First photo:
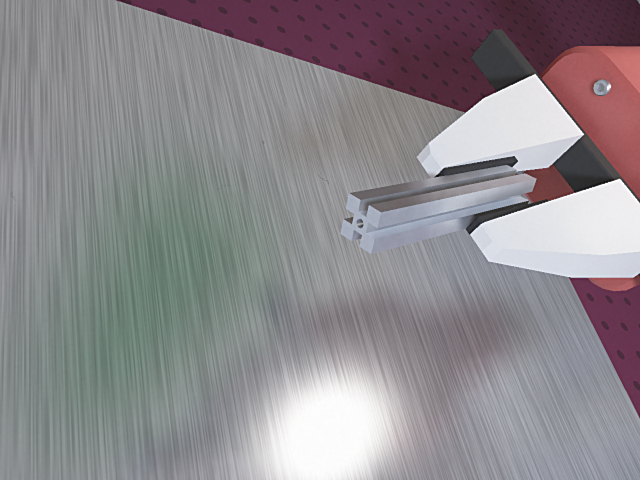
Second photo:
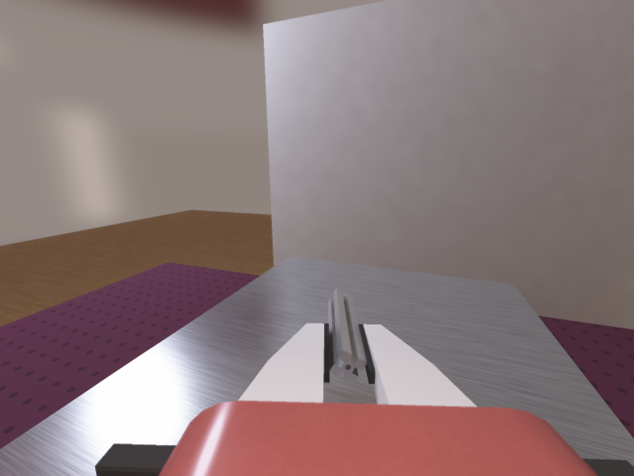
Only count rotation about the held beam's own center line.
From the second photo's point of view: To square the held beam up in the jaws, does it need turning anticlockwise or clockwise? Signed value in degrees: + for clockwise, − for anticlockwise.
-28
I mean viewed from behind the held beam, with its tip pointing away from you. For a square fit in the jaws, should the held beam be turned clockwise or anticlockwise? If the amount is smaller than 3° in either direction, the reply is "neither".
Anticlockwise
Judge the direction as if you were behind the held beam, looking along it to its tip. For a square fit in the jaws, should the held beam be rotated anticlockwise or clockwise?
Anticlockwise
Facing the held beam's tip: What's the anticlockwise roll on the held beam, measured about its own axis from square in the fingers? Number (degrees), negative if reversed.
28
